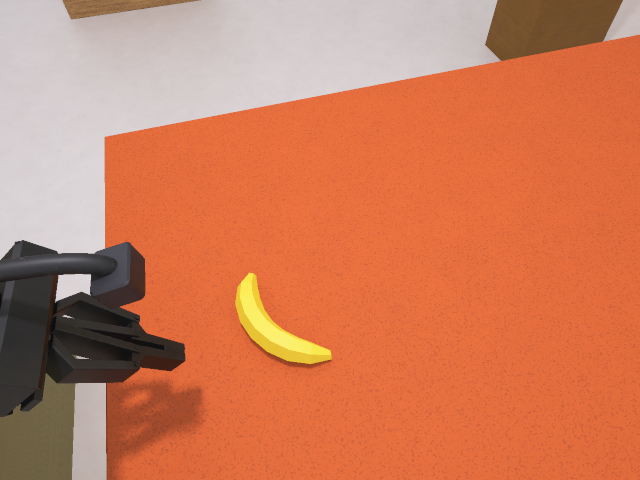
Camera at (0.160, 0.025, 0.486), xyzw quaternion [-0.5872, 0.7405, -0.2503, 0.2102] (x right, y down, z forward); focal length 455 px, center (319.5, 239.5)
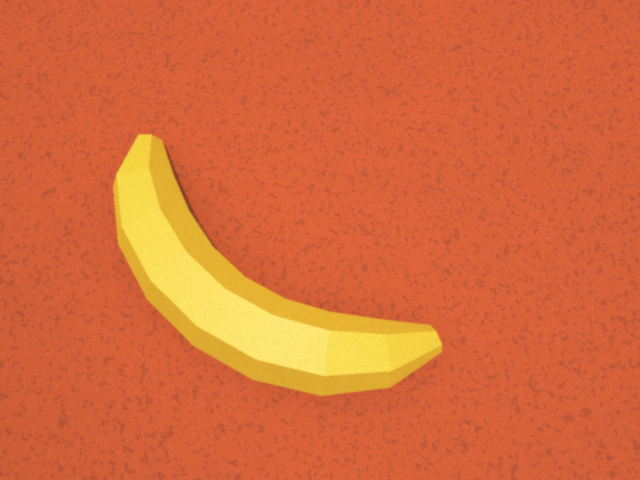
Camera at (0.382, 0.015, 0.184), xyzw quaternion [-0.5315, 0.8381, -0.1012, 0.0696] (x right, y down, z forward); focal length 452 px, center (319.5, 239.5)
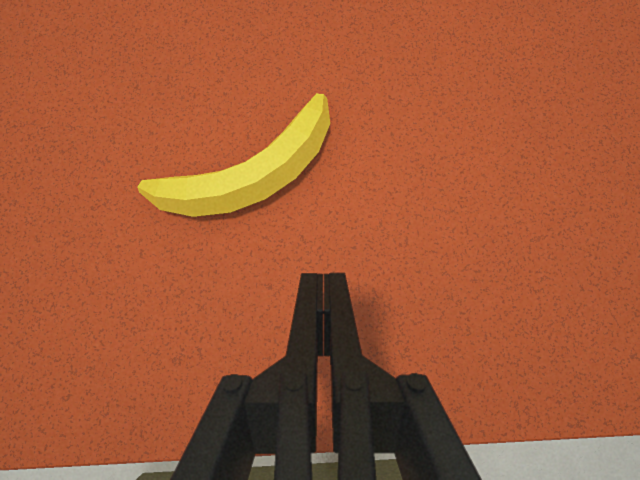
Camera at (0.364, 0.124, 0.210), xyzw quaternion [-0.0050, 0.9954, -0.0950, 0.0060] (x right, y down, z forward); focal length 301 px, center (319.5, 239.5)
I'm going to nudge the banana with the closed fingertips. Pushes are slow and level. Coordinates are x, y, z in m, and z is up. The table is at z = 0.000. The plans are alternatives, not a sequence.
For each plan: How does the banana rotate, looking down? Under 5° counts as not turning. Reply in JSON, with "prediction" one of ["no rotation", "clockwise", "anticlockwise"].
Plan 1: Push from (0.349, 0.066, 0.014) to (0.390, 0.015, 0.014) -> {"prediction": "anticlockwise"}
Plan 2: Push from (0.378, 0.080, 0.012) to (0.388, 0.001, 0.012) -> {"prediction": "anticlockwise"}
